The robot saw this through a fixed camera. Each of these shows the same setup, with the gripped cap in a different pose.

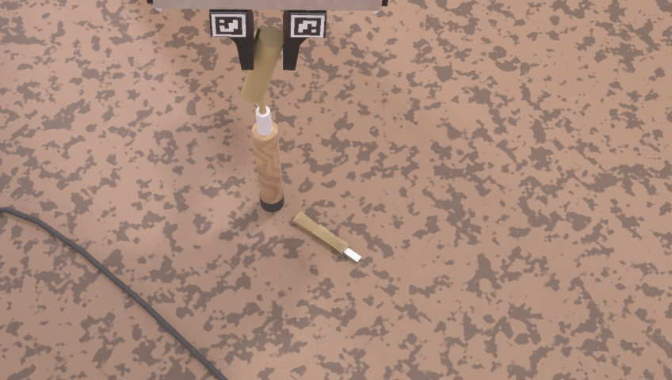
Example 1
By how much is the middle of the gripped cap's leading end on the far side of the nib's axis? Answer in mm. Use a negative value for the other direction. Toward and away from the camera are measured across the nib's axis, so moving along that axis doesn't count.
1.2
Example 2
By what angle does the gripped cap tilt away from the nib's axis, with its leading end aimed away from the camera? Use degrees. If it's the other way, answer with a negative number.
8
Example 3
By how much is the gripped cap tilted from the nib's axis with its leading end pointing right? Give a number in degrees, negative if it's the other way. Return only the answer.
-13
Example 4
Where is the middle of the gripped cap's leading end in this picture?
[253, 93]
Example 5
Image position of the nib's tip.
[261, 98]
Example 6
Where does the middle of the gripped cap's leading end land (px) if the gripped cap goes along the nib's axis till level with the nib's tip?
[253, 97]

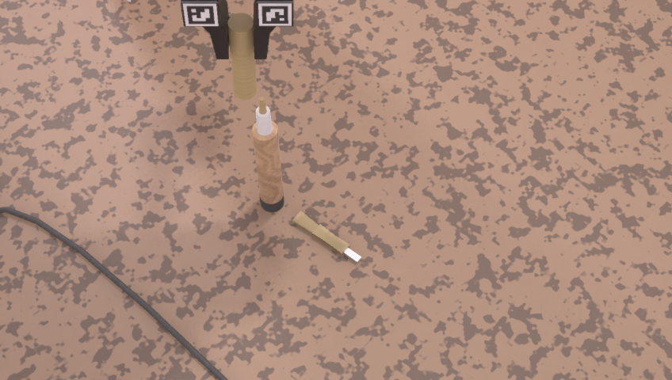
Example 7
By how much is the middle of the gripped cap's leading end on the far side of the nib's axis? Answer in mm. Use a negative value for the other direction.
5.5
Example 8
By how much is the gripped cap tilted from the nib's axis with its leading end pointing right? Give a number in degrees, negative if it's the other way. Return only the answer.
-2
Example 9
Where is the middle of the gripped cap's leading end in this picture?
[245, 90]
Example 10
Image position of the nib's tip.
[261, 98]
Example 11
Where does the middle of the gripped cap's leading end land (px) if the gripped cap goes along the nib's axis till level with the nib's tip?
[245, 92]

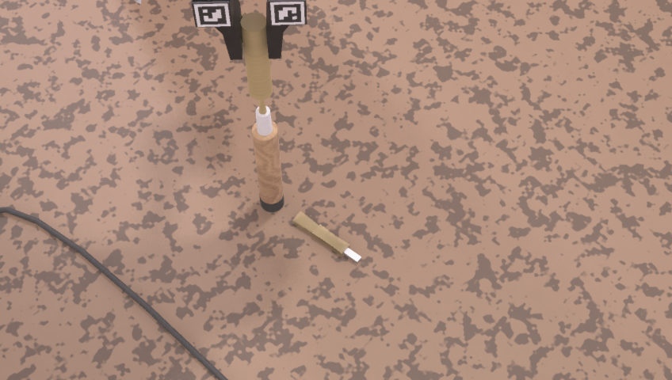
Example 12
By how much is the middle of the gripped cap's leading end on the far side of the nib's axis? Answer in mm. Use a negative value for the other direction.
0.0
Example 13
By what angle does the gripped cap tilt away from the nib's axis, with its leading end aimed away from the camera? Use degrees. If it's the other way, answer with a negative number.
0
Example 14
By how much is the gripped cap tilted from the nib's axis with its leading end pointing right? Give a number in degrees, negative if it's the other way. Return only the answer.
0
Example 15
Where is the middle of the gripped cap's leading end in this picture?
[260, 91]
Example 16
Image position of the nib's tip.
[261, 98]
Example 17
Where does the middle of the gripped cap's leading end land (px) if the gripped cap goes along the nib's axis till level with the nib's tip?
[261, 98]

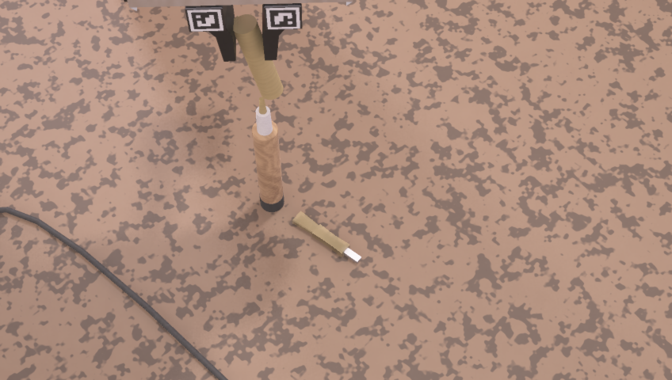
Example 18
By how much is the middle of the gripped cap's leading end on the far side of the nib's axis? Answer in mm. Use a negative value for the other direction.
3.6
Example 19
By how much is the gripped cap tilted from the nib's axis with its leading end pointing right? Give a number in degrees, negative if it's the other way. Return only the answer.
11
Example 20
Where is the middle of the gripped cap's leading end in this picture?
[272, 90]
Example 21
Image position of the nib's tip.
[261, 98]
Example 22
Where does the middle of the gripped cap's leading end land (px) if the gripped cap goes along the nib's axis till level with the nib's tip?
[272, 92]

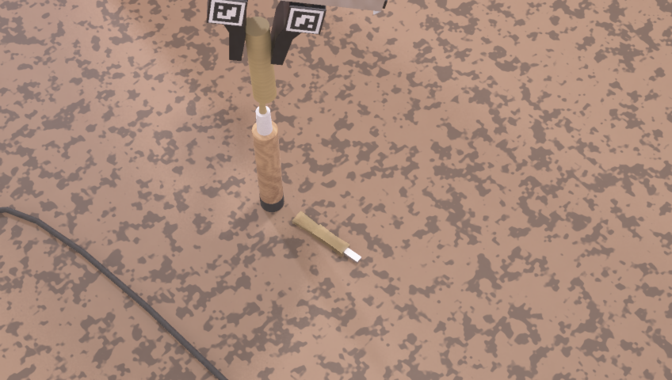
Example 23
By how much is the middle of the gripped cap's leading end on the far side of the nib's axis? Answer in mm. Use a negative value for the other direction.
-0.6
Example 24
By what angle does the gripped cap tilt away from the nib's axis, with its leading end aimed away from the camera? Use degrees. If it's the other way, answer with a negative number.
0
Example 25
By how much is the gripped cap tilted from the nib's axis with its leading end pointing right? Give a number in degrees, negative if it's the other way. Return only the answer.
1
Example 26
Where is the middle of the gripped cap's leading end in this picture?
[264, 94]
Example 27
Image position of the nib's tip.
[261, 98]
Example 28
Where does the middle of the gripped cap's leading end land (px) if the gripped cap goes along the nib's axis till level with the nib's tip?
[265, 99]

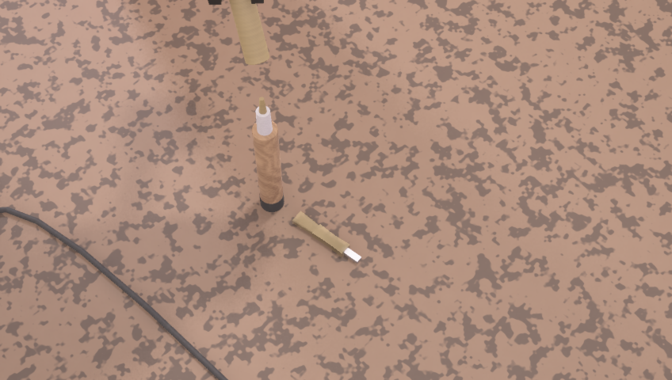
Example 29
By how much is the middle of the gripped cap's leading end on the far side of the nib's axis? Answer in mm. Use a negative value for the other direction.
0.2
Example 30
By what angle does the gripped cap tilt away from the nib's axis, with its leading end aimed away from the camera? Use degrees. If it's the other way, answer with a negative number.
-31
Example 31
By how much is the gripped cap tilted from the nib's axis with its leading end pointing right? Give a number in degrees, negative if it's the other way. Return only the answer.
8
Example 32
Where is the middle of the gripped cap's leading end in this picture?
[257, 60]
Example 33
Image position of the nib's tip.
[261, 98]
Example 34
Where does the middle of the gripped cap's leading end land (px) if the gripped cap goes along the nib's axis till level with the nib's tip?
[261, 98]

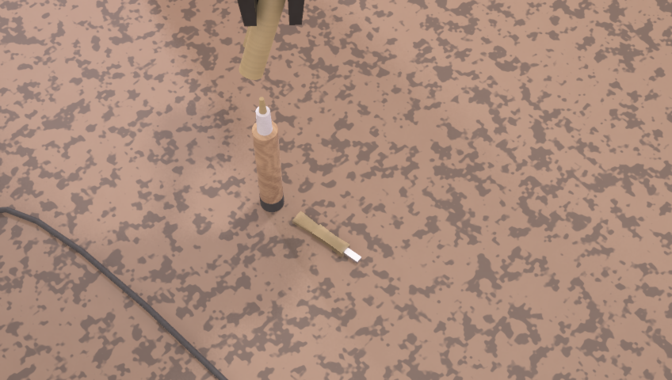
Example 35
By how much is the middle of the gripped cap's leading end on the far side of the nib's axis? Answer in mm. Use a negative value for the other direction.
-1.7
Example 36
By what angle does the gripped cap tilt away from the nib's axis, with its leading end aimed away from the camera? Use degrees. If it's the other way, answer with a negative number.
-15
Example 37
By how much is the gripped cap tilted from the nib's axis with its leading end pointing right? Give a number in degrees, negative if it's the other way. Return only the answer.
-19
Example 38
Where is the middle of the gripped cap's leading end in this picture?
[250, 72]
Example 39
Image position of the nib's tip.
[261, 98]
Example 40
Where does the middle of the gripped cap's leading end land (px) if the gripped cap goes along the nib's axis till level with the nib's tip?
[254, 102]

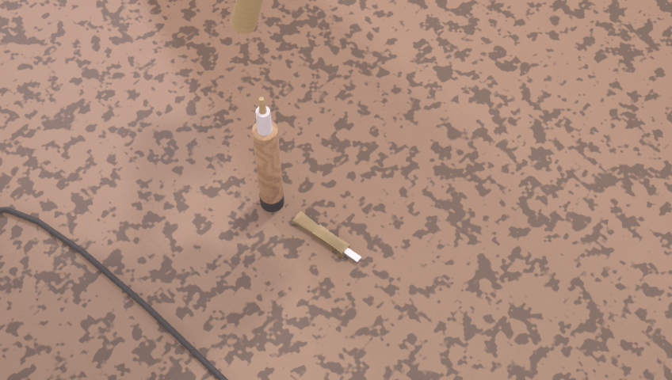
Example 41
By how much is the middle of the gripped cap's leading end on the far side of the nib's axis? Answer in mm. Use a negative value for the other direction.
5.5
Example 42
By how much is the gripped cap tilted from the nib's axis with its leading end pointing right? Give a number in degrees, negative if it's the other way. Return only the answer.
-15
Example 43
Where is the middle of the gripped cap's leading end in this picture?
[242, 24]
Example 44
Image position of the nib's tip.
[261, 98]
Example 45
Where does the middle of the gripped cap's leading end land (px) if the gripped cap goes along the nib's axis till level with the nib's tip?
[250, 91]
